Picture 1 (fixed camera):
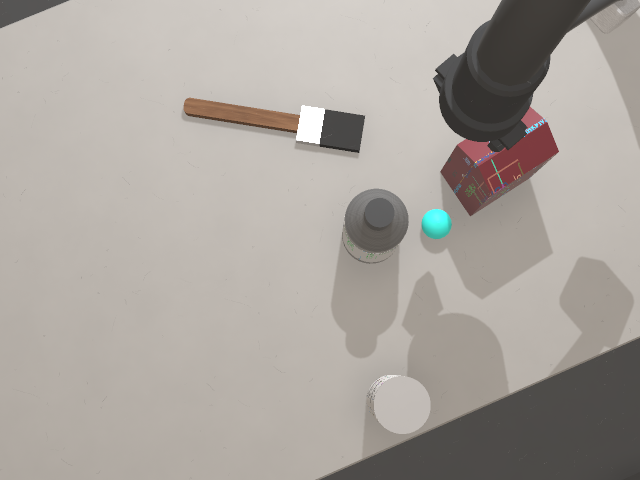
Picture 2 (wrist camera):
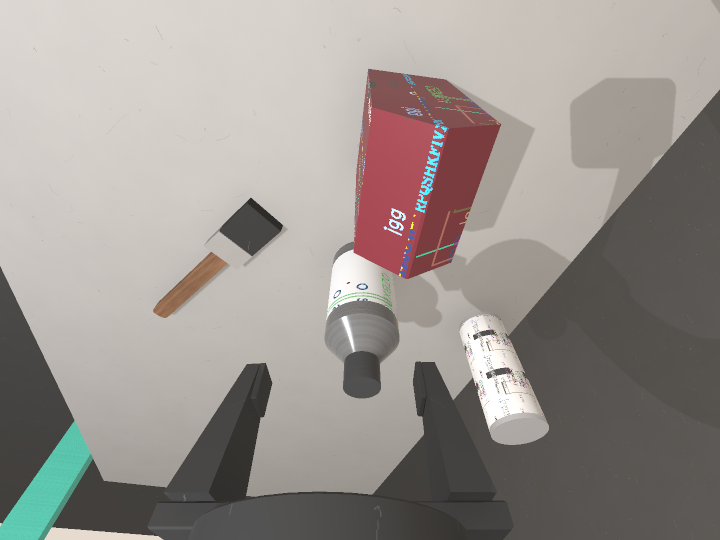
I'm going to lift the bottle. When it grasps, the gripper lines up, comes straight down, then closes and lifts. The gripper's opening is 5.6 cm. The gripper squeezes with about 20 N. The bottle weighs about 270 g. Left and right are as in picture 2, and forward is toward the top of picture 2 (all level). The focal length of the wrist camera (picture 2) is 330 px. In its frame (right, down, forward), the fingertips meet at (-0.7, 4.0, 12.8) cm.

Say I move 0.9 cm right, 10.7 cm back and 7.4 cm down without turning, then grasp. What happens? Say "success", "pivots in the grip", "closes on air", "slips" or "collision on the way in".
success
